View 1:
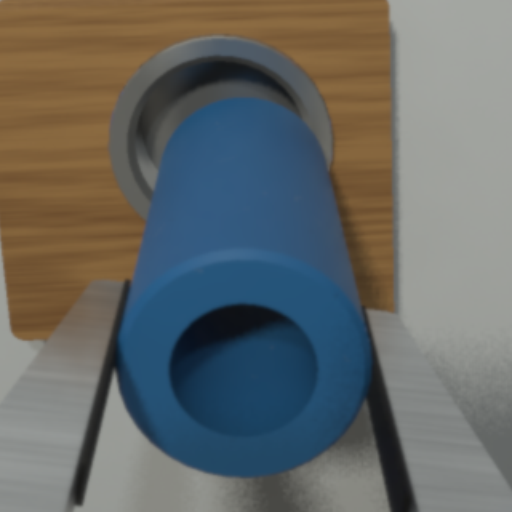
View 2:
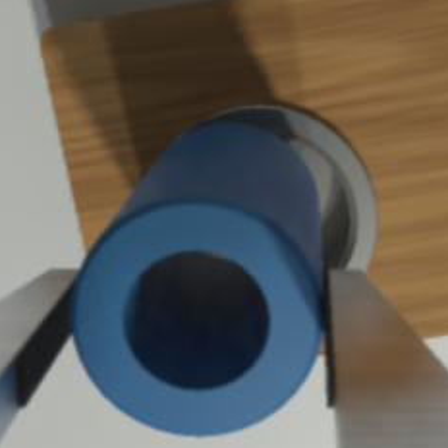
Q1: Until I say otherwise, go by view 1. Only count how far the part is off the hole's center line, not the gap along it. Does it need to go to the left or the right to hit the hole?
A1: left
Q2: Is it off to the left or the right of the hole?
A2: right
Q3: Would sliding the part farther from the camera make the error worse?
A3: Yes
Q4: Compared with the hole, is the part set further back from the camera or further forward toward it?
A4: Further back
